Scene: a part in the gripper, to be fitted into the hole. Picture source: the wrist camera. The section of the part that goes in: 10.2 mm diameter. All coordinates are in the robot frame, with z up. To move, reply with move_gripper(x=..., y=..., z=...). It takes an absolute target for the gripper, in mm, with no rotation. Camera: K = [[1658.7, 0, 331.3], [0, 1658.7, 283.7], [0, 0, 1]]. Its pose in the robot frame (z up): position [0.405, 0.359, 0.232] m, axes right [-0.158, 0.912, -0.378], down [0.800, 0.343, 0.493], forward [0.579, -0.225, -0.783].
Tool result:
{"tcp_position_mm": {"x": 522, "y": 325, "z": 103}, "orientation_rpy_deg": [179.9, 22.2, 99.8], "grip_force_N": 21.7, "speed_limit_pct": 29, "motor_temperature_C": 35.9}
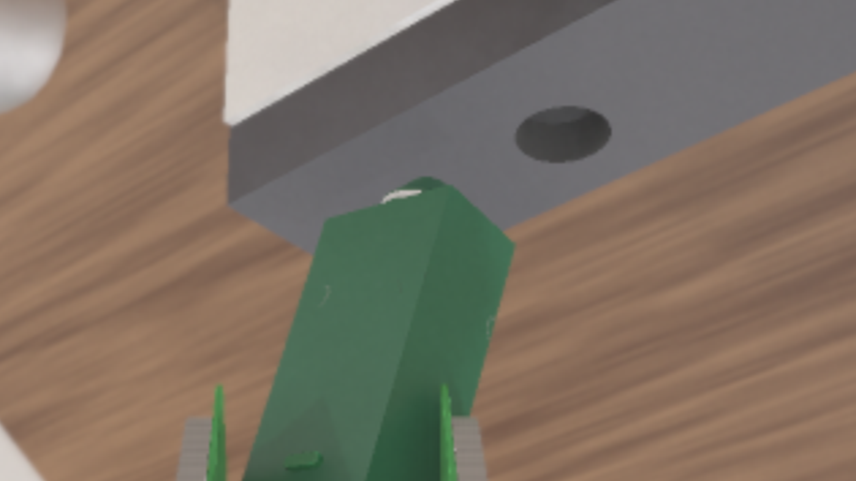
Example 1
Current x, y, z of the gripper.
{"x": 522, "y": 325, "z": 103}

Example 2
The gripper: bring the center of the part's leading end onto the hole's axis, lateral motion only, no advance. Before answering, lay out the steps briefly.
Now at {"x": 522, "y": 325, "z": 103}
Move by {"x": 0, "y": 15, "z": -7}
x: 522 + 0 = 522
y: 325 + 15 = 340
z: 103 - 7 = 96
So: move_gripper(x=522, y=340, z=96)
